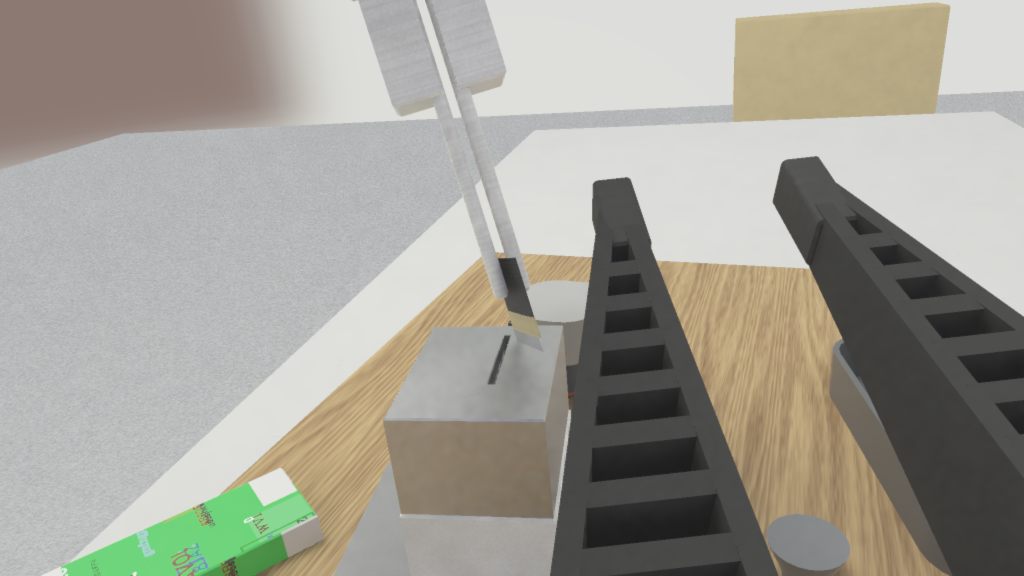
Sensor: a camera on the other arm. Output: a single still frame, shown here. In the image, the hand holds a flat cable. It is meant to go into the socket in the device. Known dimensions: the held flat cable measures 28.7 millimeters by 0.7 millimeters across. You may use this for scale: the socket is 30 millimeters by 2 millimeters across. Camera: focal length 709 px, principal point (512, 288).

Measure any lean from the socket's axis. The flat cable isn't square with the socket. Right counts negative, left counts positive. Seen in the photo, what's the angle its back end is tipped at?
11.5°
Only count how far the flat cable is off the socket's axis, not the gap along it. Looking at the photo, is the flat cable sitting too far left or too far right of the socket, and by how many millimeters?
Too far right, 9.5 mm
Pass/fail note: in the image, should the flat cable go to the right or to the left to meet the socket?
To the left
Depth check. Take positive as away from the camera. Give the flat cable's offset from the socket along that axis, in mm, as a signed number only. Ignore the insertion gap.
-3.6
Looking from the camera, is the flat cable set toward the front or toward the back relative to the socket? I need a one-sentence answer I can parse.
It is set toward the front.
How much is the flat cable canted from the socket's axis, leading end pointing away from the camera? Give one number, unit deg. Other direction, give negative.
-17.2
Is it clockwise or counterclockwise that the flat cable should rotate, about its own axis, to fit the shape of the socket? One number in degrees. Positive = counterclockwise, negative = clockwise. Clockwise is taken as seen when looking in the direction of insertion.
-27.0
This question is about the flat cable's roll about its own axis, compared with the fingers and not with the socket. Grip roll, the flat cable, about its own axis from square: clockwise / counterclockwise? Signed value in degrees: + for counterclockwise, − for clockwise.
10.6
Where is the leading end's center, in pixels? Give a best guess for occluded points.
(530, 345)
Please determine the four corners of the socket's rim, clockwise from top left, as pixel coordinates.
(504, 334), (510, 334), (494, 384), (487, 384)
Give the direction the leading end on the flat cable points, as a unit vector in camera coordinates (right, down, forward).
[0.30, 0.95, 0.11]
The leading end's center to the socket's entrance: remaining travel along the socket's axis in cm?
0.50 cm
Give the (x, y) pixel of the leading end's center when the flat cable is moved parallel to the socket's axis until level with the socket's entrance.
(531, 360)
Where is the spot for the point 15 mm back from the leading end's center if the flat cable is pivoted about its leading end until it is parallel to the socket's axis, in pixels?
(526, 299)
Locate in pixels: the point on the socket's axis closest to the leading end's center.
(497, 343)
